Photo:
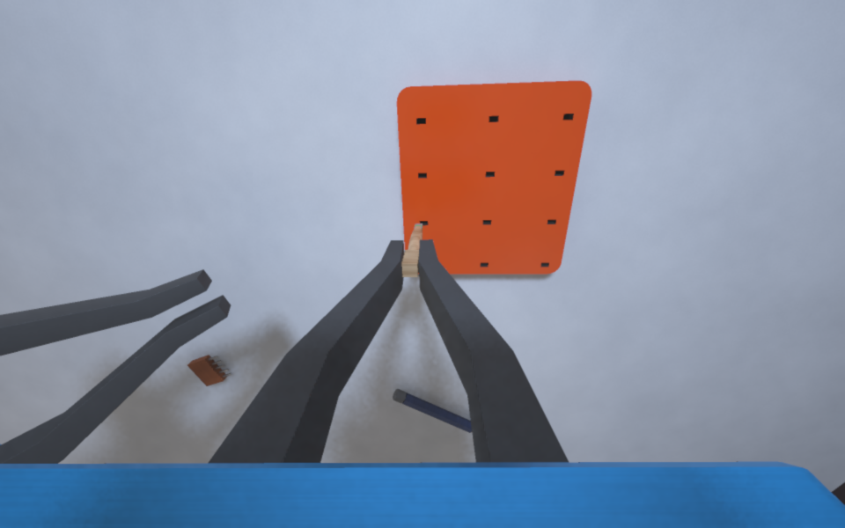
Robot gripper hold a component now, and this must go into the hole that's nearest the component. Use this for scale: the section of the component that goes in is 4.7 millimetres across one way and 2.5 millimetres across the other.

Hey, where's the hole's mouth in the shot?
(423, 223)

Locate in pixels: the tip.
(418, 225)

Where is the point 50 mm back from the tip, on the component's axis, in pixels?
(412, 258)

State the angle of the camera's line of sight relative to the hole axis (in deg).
17.8 degrees

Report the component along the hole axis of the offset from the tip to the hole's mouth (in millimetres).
4.6 mm

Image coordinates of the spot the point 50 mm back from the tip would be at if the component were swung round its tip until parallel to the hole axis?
(412, 258)

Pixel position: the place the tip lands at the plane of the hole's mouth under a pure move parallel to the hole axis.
(419, 223)

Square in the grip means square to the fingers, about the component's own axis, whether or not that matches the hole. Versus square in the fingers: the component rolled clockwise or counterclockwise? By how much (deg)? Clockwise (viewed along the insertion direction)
Hard to tell from this view: probably between 9.0 degrees clockwise and 24.0 degrees counterclockwise. I'd look again from closer, or from another side.

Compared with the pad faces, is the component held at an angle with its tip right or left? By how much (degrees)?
Right, 2.1 degrees

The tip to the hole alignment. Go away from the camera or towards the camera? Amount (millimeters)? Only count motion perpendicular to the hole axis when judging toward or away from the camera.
Towards, 0.6 mm

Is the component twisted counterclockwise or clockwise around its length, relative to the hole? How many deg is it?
Unclear from this view: probably between 23.0 degrees clockwise and 10.0 degrees counterclockwise. A closer look or another angle would help.

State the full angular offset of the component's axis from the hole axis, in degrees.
0.0 degrees
